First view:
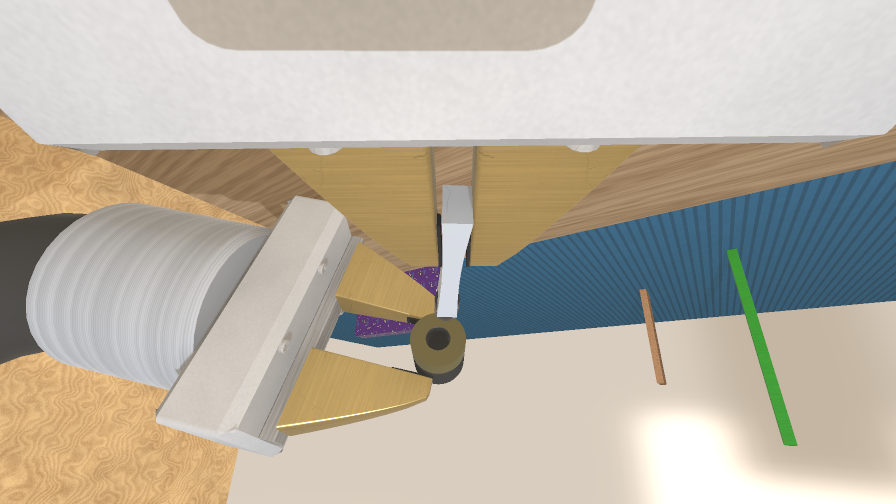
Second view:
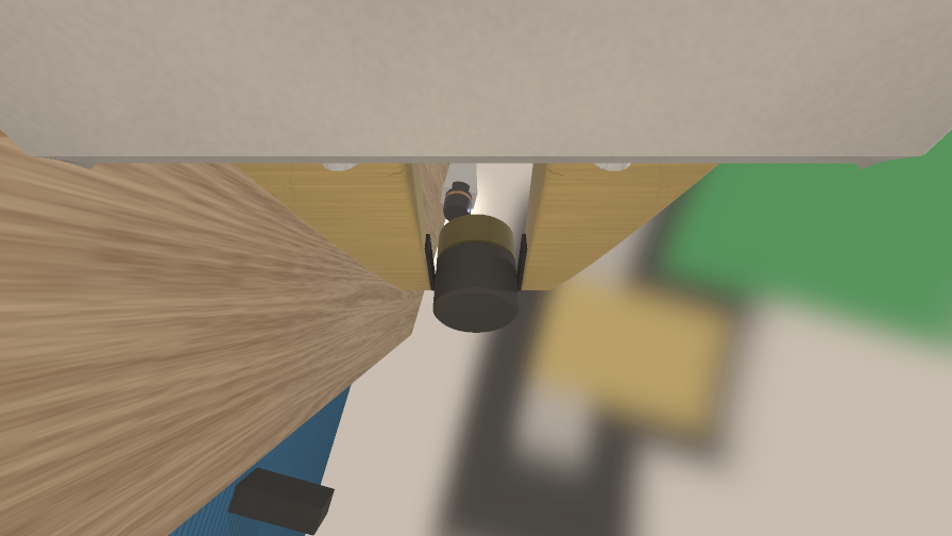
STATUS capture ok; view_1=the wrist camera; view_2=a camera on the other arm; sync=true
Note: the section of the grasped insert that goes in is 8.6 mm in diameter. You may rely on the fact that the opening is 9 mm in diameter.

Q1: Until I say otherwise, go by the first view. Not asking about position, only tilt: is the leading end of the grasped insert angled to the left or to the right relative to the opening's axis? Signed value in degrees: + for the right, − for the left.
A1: -2
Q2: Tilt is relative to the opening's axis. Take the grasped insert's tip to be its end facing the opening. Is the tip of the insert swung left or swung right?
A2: It's swung left.
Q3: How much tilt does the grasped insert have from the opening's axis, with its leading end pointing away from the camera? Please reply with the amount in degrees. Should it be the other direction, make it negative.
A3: 4
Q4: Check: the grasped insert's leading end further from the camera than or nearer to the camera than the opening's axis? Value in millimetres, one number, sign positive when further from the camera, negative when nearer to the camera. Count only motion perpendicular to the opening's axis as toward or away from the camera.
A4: 5.5
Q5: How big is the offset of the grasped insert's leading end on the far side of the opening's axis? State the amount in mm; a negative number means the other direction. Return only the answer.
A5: 5.5
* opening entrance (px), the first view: (438, 338)
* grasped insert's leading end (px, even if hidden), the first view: (446, 311)
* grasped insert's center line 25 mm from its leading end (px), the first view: (449, 279)
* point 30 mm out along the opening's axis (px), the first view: (436, 301)
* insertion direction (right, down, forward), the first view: [0.00, 0.58, 0.82]
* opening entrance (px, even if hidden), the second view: (476, 240)
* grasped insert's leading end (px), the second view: (456, 214)
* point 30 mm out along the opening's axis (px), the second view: (476, 171)
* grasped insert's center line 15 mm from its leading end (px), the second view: (460, 184)
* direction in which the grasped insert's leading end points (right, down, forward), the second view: [-0.05, 0.77, -0.64]
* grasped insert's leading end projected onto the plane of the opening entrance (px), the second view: (455, 244)
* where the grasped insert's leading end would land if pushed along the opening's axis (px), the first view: (446, 324)
